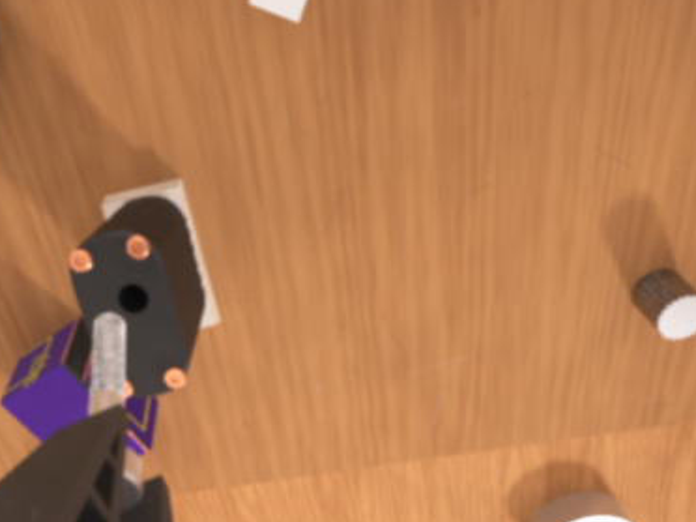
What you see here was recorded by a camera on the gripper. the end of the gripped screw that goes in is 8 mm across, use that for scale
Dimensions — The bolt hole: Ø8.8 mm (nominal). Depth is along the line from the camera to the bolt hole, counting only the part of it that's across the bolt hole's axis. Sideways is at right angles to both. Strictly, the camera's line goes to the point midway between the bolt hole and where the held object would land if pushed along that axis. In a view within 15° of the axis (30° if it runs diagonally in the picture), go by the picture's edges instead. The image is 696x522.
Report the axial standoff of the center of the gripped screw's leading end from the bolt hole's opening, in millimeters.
27 mm

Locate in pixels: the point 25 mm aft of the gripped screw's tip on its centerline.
(107, 392)

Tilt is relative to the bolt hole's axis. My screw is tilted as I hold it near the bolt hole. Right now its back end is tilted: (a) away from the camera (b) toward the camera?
a

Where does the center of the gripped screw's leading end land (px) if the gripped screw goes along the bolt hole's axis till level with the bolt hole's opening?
(129, 293)

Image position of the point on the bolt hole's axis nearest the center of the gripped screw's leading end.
(114, 330)

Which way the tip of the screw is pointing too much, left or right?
It points too much to the left.

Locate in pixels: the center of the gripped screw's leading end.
(109, 325)

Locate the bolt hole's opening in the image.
(133, 299)

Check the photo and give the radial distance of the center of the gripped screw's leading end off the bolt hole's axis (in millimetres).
2 mm
